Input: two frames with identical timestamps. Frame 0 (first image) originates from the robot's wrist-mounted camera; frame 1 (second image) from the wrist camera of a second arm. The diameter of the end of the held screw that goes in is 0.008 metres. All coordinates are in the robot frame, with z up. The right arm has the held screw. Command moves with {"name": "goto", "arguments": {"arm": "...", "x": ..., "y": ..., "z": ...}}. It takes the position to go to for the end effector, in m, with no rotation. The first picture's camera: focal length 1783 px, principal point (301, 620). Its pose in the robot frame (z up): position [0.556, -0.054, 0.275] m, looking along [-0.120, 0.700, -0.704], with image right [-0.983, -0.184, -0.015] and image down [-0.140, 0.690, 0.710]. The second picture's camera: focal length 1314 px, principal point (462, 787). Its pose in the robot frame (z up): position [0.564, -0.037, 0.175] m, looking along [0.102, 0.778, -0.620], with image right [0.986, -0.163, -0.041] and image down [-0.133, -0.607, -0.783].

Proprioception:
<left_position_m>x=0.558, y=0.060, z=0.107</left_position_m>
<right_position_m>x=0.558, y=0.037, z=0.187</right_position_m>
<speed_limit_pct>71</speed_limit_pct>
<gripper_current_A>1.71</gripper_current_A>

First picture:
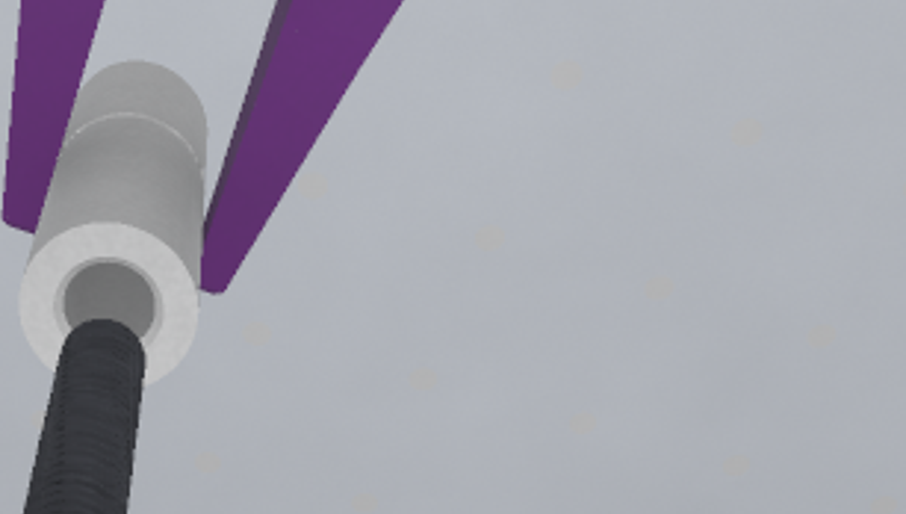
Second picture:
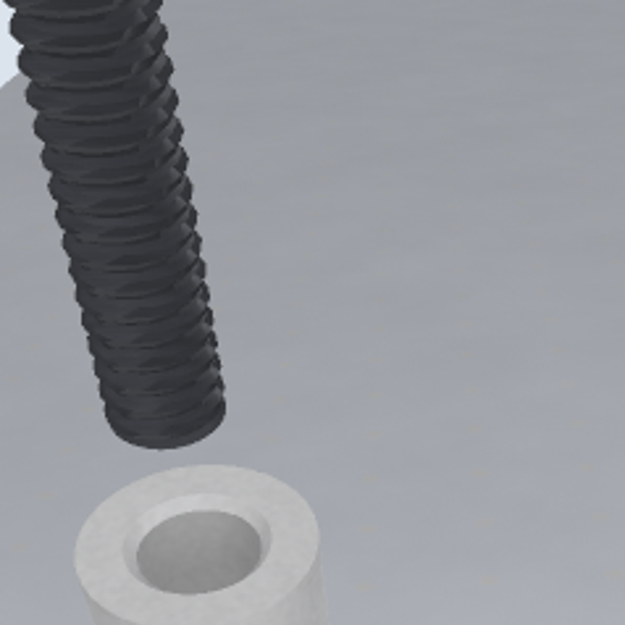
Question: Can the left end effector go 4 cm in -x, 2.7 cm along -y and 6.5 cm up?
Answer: {"name": "goto", "arguments": {"arm": "left", "x": 0.518, "y": 0.033, "z": 0.172}}
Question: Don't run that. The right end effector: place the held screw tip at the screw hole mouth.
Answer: {"name": "goto", "arguments": {"arm": "right", "x": 0.558, "y": 0.039, "z": 0.177}}
